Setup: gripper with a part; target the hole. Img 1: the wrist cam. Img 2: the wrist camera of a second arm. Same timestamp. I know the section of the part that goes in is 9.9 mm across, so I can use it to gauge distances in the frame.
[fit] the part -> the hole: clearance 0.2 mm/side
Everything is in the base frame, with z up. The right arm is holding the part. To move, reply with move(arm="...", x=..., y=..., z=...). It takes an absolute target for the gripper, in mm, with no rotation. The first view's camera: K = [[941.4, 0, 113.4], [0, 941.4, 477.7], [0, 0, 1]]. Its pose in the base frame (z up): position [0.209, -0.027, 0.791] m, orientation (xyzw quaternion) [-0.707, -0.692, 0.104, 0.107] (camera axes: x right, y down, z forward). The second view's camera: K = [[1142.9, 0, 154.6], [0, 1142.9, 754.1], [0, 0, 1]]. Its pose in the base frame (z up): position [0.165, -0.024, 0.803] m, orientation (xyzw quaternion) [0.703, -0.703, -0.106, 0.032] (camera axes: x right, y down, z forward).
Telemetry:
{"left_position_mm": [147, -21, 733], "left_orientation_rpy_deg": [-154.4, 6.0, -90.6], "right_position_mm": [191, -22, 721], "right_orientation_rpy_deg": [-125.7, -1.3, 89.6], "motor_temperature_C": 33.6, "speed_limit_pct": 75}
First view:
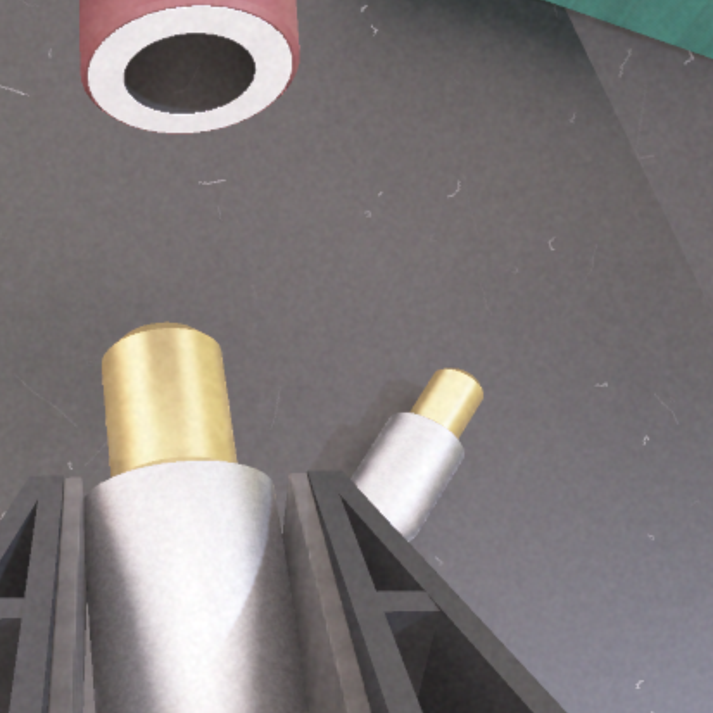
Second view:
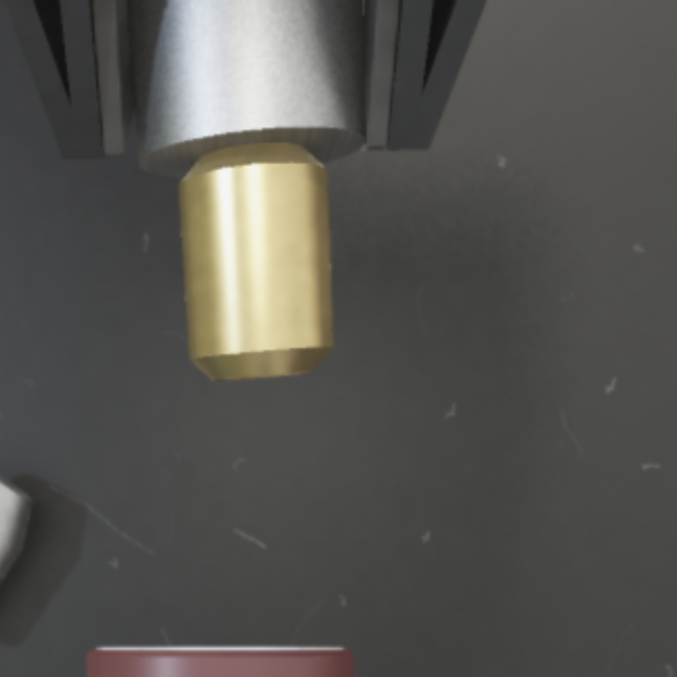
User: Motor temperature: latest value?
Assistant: 33.6 C
